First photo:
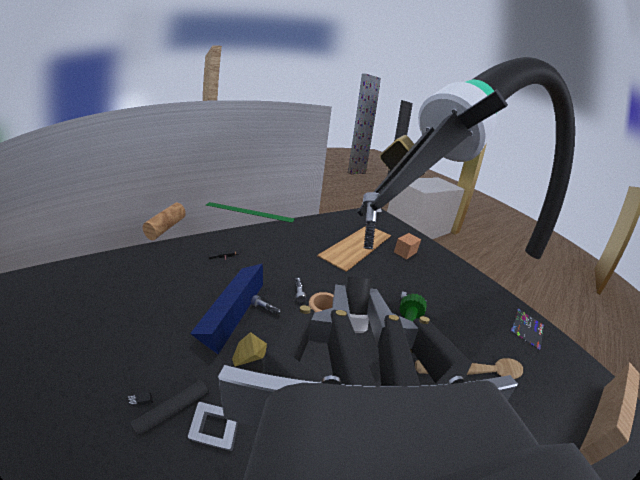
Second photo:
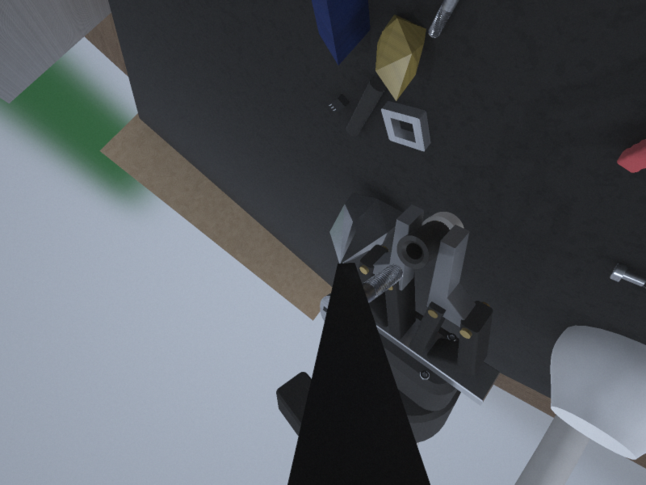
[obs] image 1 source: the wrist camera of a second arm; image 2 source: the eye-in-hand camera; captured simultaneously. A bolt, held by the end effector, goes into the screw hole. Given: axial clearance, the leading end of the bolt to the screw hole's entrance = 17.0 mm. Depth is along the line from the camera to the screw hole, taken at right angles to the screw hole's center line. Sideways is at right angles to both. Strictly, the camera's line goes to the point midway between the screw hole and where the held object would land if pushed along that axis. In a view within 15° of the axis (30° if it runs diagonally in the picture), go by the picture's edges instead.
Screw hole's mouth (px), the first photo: (359, 278)
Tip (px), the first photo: (368, 248)
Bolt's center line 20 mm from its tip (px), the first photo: (371, 214)
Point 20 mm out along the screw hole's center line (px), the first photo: (363, 242)
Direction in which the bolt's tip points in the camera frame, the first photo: [-0.13, 0.97, -0.18]
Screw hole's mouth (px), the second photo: (412, 252)
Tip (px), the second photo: (395, 272)
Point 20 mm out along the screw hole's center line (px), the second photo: (382, 272)
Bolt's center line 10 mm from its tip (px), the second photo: (378, 283)
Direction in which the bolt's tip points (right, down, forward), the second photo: [0.67, -0.32, 0.67]
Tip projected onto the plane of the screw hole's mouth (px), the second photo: (420, 254)
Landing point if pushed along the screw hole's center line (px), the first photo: (364, 278)
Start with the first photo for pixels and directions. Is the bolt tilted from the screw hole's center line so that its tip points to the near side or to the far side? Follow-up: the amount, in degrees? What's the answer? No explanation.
0°
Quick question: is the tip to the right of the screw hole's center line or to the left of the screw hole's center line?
Right
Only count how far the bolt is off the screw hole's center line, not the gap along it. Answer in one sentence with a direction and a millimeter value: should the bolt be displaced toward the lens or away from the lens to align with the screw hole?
It should be displaced 1.4 mm toward the lens.
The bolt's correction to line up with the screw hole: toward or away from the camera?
Toward
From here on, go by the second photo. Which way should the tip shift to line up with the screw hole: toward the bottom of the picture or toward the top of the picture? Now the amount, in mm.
Up, 2.3 mm
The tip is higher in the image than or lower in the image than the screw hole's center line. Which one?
Lower
